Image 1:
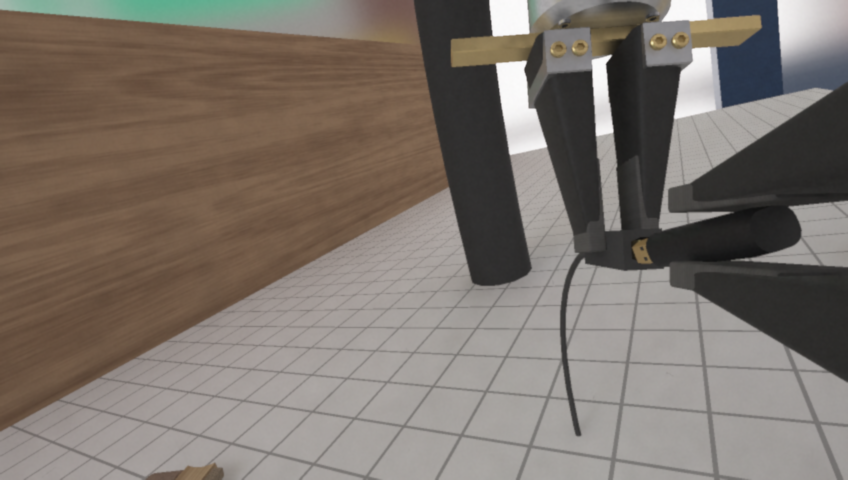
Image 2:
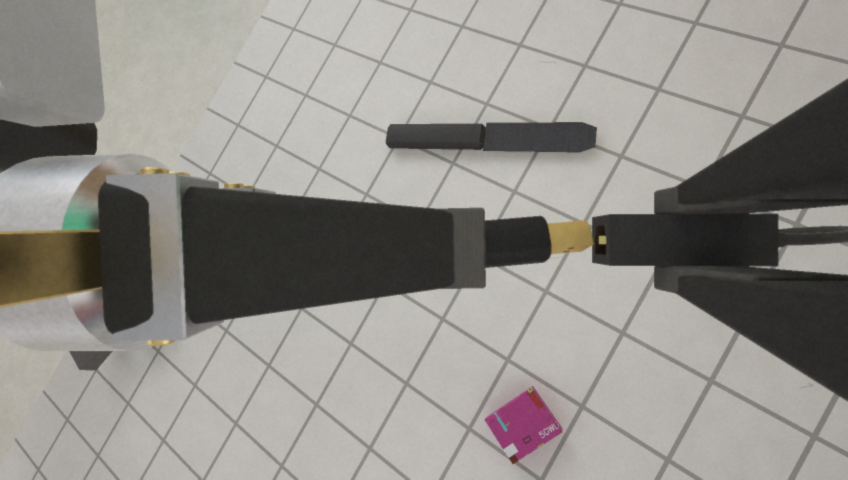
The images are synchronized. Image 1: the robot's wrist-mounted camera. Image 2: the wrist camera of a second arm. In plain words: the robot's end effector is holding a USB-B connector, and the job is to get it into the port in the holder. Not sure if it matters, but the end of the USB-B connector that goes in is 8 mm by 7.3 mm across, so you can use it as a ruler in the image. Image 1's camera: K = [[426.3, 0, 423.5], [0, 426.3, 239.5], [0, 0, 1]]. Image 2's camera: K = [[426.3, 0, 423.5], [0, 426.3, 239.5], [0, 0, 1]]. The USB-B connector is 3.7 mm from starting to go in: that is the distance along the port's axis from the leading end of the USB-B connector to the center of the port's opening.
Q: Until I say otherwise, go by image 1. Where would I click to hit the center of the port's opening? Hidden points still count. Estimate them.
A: [643, 249]

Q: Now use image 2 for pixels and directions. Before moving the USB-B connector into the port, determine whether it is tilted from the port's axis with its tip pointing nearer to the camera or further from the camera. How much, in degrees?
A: further, 7°

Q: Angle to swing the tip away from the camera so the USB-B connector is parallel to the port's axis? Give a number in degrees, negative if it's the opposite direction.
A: -7

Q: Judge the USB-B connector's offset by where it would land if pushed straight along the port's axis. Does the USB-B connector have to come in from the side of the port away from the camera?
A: Yes

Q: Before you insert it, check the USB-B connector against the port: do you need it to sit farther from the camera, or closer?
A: Closer

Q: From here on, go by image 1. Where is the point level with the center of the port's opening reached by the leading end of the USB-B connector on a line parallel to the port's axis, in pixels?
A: [639, 251]

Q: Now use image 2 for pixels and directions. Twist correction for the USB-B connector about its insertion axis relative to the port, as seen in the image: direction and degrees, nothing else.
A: clockwise 15°

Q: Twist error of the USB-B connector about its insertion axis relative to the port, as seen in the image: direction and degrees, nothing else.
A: counterclockwise 15°

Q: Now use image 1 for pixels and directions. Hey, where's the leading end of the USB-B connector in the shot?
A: [644, 251]

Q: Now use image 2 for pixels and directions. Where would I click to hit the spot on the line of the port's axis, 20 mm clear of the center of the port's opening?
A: [527, 239]

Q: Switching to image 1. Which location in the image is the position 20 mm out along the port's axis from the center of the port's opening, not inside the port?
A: [674, 251]

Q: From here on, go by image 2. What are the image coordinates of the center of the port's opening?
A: [600, 239]

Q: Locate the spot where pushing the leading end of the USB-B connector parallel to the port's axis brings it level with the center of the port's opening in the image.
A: [599, 235]

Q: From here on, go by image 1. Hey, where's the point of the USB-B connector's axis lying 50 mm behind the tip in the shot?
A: [766, 229]

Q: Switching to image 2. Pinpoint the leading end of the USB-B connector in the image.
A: [585, 235]

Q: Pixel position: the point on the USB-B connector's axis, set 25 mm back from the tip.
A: [497, 243]

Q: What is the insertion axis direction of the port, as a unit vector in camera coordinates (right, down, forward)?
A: [1.00, 0.00, -0.07]

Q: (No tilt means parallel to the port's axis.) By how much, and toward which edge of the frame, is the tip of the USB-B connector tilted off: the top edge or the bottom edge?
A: 5° toward the top edge

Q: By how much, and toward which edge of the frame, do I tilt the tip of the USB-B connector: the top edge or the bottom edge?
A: 5° toward the bottom edge

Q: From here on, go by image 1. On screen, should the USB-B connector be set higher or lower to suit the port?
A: higher

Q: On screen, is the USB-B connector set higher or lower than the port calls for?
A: lower
